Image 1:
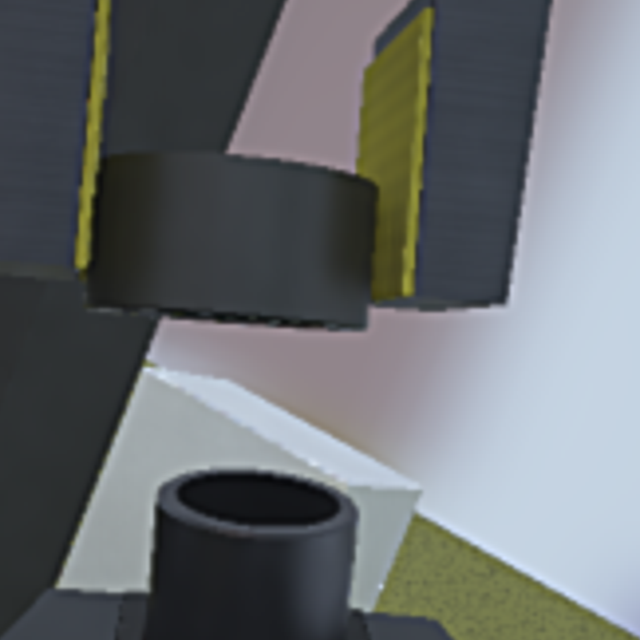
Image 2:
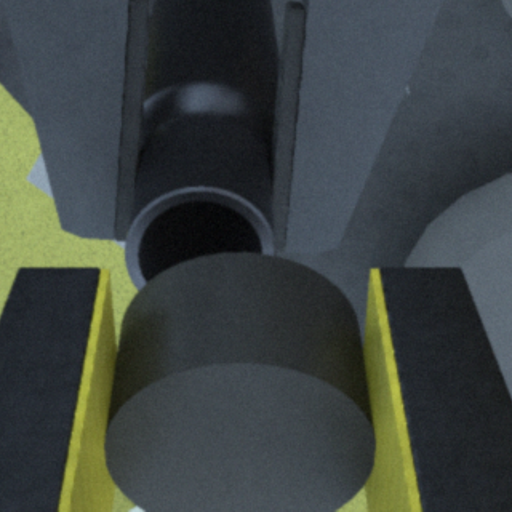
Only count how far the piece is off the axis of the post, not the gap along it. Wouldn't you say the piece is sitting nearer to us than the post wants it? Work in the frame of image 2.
Yes
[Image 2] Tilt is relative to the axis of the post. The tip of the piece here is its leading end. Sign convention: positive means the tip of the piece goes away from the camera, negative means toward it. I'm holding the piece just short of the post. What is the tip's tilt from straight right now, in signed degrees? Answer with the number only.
-12.0
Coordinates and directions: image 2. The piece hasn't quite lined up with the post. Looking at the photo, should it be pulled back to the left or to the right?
It should be pulled back to the left.
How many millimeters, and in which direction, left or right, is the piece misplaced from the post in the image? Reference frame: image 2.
4.4 mm, right
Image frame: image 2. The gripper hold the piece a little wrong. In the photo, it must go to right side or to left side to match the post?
Left side
